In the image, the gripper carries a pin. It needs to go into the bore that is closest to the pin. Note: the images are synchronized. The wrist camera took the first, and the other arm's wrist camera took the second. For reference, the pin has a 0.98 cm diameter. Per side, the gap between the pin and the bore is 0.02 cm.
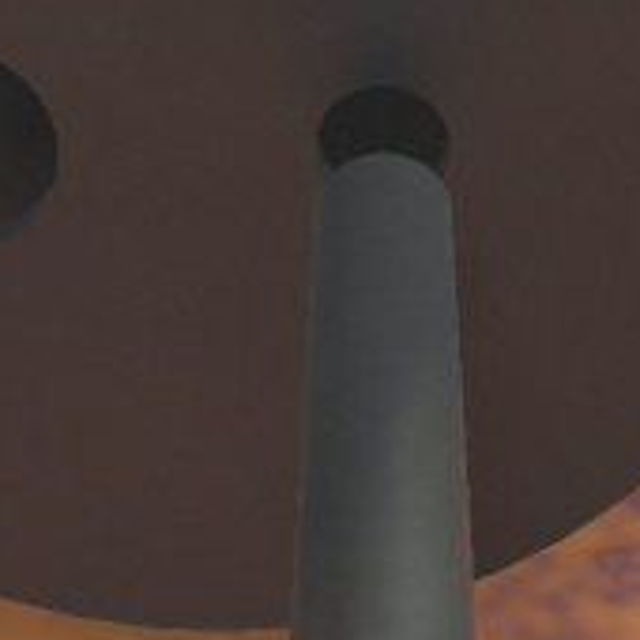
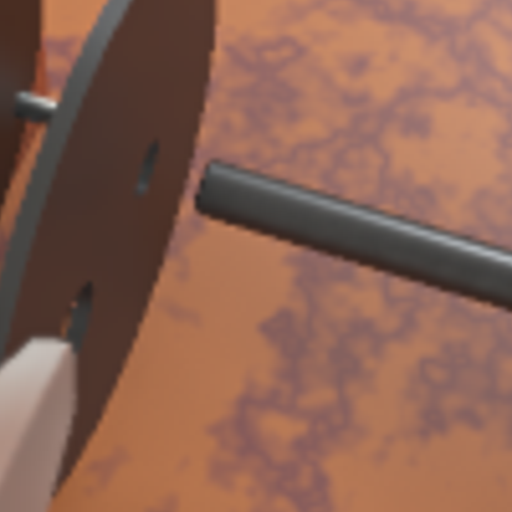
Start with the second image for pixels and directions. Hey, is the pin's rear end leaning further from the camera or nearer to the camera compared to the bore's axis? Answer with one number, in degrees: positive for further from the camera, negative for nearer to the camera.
0
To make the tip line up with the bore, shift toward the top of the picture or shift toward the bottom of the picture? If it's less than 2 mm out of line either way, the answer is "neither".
neither
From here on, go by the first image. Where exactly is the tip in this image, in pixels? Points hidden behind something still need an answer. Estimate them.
[382, 210]
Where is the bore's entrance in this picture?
[382, 148]
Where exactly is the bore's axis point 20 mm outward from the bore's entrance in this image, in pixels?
[382, 282]
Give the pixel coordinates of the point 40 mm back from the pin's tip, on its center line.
[383, 554]
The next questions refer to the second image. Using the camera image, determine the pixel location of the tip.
[202, 185]
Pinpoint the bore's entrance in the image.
[147, 168]
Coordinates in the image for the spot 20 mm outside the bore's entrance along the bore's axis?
[260, 203]
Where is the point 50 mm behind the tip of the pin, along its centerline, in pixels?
[493, 275]
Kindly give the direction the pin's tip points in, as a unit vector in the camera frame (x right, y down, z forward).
[-0.95, -0.29, 0.13]
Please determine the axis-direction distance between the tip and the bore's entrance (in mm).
9.8 mm
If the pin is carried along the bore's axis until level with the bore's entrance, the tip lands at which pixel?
[147, 168]
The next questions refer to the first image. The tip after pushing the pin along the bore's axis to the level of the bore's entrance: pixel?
[382, 148]
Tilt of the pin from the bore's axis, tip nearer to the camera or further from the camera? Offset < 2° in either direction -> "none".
none
